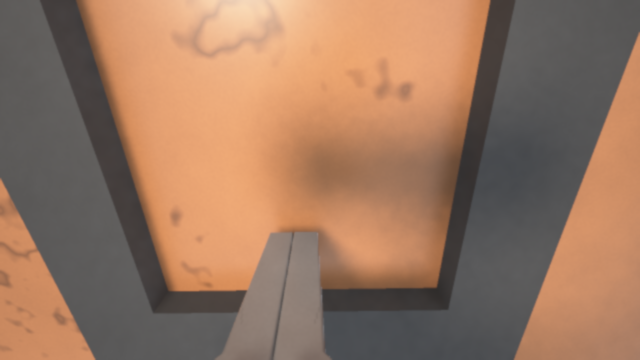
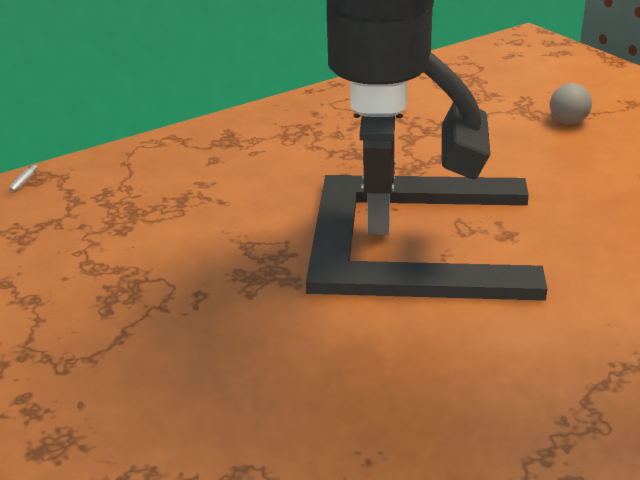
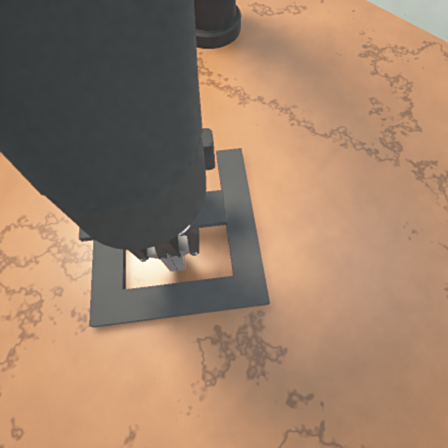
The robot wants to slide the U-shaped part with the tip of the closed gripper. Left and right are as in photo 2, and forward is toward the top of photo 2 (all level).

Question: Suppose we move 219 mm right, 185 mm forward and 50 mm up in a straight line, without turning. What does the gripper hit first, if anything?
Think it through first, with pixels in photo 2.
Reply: Path of the gripper's tip: (378, 229) to (604, 69)
Height above the table: 6 mm to 55 mm
Nothing is in the way.
Answer: Nothing
